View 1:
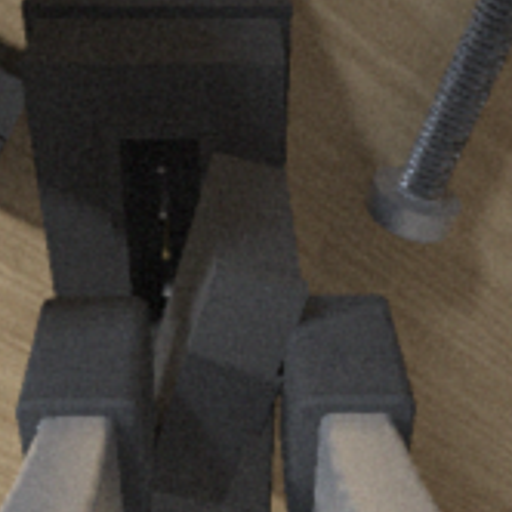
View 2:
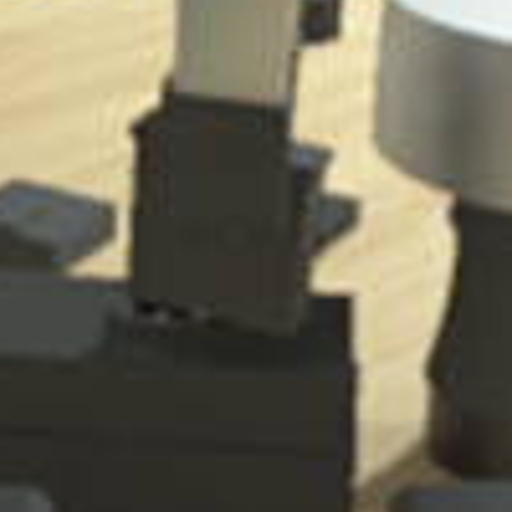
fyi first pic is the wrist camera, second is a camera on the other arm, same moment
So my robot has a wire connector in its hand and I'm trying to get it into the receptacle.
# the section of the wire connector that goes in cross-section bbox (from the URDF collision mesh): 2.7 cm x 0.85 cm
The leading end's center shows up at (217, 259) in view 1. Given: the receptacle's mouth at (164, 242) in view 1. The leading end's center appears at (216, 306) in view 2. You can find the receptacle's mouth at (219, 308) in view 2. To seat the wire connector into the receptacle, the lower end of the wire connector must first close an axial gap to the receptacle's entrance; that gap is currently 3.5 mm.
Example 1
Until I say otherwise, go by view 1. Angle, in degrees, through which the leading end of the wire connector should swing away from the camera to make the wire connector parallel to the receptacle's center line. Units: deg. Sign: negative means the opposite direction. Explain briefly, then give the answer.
Leading end at (217, 259)
20 mm back along its center line: (218, 357)
If it were straight, that would be at (217, 366)
The difference has a component of 8.2 px closer to the camera
At about 7.27 px/mm, that's 8.2 / 7.27 = 1.1 mm
Its back end leans asin(1.1 / 20) = 3° that way, so its leading end points farther from the camera
Final answer: -3
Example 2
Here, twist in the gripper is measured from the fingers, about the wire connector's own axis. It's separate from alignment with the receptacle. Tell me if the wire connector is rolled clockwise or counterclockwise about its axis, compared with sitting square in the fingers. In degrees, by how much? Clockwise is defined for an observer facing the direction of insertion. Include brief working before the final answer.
Across its leading end, its midline runs from (183, 250) to (250, 267)
Square in the fingers, that would run from (182, 259) to (252, 259)
So it's rolled about 17° clockwise
Final answer: Clockwise, 17°
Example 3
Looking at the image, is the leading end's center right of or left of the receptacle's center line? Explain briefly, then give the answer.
Leading end at (217, 259), receptacle at (164, 242)
Gap along the axis ≈ 3.5 mm
Pushed straight in, it lands at (217, 243)
Its miss has a component of 52.8 px right
Scale that way ≈ 8.09 px/mm
Offset = 52.8 / 8.09 = 6.5 mm
Final answer: Right
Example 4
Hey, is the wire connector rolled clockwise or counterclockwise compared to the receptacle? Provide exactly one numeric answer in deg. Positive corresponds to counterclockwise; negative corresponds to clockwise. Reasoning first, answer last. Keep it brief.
Across its leading end, its midline runs from (183, 250) to (250, 267)
Matched to the receptacle, that would run from (182, 259) to (252, 259)
So it's rolled about 17° clockwise
Final answer: -17
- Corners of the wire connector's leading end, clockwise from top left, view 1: (214, 150), (285, 170), (219, 353), (156, 338)
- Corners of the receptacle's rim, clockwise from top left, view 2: (134, 290), (309, 302), (307, 328), (128, 315)
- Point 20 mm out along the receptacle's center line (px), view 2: (224, 186)
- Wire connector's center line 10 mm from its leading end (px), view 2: (222, 245)
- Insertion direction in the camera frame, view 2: [-0.06, 0.80, 0.60]
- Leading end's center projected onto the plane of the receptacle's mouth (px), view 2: (215, 327)
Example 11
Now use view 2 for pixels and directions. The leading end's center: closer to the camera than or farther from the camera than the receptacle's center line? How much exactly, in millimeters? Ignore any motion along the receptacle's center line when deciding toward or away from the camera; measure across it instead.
Closer, 6.5 mm
